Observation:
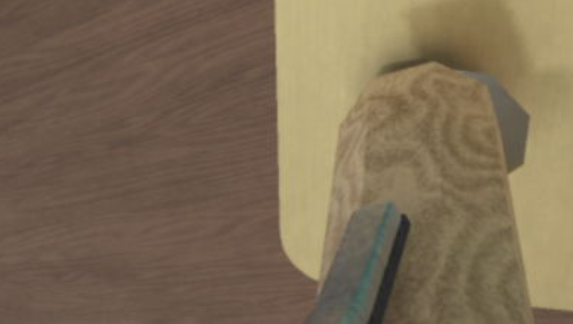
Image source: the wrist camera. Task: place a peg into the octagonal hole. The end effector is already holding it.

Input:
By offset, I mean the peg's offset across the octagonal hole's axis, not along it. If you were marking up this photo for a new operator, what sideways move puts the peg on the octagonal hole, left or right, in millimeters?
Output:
Right, 6.9 mm
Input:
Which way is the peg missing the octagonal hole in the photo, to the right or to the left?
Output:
It's missing it to the left.
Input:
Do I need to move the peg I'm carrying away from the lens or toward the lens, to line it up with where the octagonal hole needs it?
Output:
I need to move it away from the lens.
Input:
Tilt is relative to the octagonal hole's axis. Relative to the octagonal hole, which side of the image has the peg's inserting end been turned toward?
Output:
Left
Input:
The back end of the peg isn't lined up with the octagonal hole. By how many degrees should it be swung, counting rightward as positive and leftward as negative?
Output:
-12.8°
